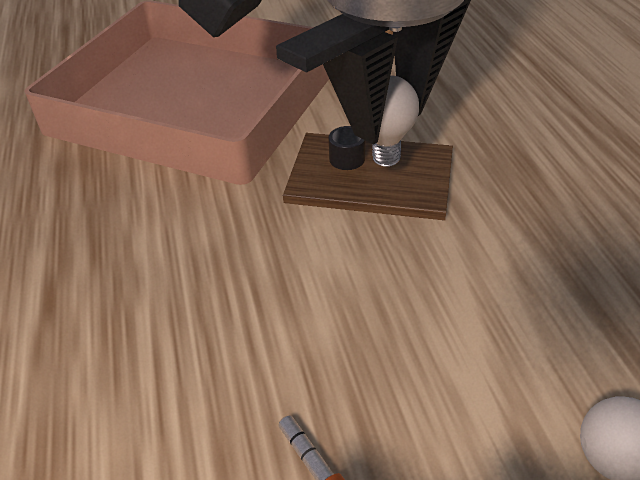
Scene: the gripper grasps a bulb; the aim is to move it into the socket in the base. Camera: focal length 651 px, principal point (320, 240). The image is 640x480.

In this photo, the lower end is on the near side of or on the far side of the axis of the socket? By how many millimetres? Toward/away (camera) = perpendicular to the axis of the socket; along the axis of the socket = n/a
Near side, 22 mm
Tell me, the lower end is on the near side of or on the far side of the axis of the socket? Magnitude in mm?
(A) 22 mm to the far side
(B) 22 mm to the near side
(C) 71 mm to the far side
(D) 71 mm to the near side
B
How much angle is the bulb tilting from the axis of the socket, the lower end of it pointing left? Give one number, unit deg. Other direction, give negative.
-1
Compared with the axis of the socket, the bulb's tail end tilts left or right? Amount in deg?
Left, 1°
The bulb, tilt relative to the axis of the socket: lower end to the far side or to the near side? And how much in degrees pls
Far side, 5°
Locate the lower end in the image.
(386, 157)
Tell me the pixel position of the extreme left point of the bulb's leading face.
(373, 157)
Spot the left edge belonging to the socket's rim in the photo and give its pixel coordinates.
(332, 136)
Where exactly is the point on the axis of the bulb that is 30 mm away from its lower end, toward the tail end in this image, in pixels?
(387, 109)
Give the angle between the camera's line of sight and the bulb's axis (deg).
47°
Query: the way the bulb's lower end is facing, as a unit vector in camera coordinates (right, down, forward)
[0.06, 0.65, 0.76]
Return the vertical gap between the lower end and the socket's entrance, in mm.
3 mm
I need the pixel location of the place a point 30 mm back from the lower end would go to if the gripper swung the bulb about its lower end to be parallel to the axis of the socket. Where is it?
(388, 106)
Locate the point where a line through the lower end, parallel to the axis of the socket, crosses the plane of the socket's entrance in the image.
(386, 162)
